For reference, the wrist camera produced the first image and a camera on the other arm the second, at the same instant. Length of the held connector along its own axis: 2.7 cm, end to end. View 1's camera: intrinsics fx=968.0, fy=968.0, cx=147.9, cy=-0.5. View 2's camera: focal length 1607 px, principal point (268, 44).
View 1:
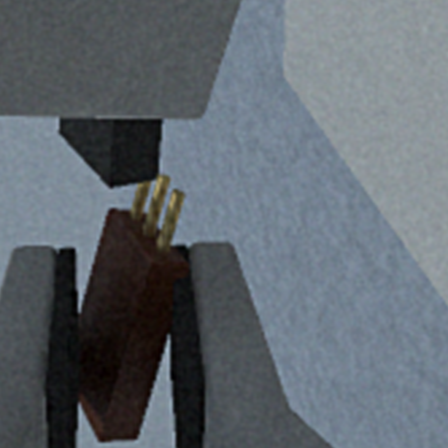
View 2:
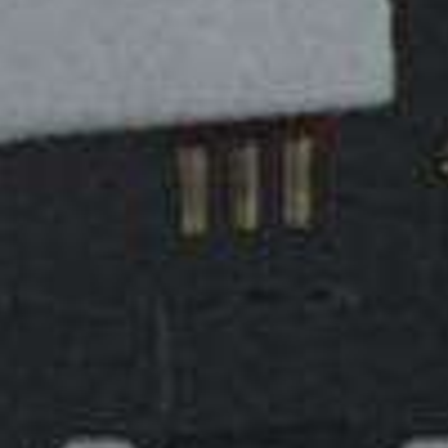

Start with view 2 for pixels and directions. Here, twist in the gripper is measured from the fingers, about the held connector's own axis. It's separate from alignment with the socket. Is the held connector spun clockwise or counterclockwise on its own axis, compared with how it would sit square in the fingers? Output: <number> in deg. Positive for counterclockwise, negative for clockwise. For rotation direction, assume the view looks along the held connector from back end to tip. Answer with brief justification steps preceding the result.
Across its tip, its midline runs from (184, 230) to (305, 219)
Square in the fingers, that would run from (193, 239) to (295, 210)
So it's rolled about 22° clockwise
So: -22
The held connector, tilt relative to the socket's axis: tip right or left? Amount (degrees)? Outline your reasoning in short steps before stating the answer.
Tip at (245, 224)
10 mm back along its center line: (244, 83)
If it were straight, that would be at (239, 76)
The difference has a component of 4.2 px right
At about 15.23 px/mm, that's 4.2 / 15.23 = 0.3 mm
Its back end leans asin(0.3 / 10) = 2° that way, so its tip points left
So: 2° left
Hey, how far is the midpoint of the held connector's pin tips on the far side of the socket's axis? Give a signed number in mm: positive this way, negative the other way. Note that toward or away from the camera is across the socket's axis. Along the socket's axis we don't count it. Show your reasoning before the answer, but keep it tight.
View 2: tip at (245, 224), socket at (259, 297)
View 1: tip at (164, 176), socket at (106, 158)
Let g be the gap along the axis, d the offset away from view 2's camera, and s the offset to the right in view 2
s ≈ -0.7 mm
In view 2 it looks 4.9 mm out along the axis: 0.97 g + 0.25 d = 4.9
In view 1 it looks 6.1 mm across the axis (right is positive): 0.83 d - 0.56 s = 6.1
Solving: g = 3.3 mm, d = 6.9 mm
So: 6.9
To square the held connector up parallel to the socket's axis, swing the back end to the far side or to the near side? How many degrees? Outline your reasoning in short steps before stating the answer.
If it were straight, the held connector would be seen about 78° from end-on
It's seen about 66° from end-on
Its back end leans 78 - 66 = 12° to the near side, so its tip points to the far side
So: 12° to the far side
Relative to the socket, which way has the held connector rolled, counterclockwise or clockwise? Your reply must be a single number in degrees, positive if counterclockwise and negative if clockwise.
4
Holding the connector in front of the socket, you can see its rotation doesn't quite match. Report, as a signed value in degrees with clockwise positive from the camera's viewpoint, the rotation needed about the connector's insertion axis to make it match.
+4 degrees
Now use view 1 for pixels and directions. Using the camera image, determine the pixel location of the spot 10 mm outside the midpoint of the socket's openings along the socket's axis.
(100, 248)
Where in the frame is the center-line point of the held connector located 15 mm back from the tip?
(127, 306)
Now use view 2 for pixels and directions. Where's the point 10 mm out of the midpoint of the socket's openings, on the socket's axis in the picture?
(253, 140)
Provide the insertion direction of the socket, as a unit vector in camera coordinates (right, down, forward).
[0.04, 1.00, 0.09]
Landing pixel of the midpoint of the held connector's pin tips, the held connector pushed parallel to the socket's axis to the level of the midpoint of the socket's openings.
(247, 272)
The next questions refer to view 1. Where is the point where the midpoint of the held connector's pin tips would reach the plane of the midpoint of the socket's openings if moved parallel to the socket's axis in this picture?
(166, 147)
